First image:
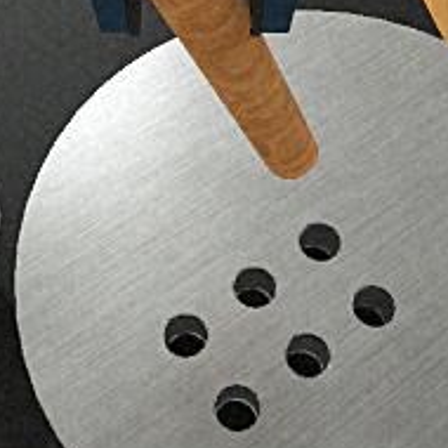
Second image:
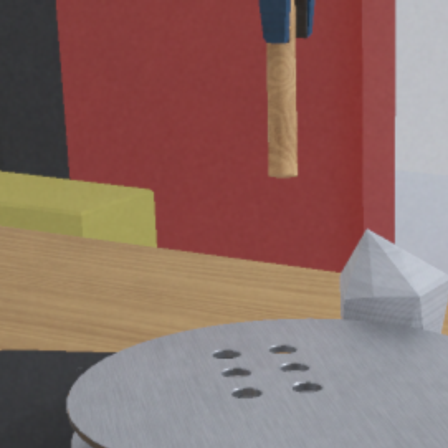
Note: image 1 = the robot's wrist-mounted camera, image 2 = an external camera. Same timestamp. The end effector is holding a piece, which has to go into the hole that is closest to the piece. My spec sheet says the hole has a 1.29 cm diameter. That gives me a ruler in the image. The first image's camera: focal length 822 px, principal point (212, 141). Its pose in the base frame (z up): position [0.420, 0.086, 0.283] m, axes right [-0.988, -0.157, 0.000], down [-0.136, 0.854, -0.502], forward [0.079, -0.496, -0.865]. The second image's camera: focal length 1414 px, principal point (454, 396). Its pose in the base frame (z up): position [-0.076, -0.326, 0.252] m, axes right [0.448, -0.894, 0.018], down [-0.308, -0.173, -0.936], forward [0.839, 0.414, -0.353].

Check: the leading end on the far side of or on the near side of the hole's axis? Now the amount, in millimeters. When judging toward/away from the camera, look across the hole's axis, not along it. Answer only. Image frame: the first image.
0.8 mm to the near side
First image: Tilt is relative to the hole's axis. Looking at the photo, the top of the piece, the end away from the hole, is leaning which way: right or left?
left
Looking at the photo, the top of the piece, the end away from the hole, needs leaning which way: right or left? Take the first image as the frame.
right
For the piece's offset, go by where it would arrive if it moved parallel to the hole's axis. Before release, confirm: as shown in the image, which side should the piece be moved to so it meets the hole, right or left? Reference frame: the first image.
Left
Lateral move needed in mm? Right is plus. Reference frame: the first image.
-4.1 mm
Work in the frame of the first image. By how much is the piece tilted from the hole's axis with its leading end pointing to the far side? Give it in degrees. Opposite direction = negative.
10
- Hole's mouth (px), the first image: (254, 286)
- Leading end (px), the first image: (291, 153)
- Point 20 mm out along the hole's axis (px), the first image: (258, 261)
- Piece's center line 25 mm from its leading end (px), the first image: (263, 106)
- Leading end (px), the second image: (283, 175)
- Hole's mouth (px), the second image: (294, 367)
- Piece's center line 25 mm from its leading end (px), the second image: (282, 115)
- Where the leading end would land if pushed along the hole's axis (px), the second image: (287, 369)
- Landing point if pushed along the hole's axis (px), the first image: (267, 291)
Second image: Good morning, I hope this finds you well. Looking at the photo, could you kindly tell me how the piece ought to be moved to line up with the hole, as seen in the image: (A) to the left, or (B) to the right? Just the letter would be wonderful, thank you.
B
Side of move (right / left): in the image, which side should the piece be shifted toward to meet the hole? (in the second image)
Right
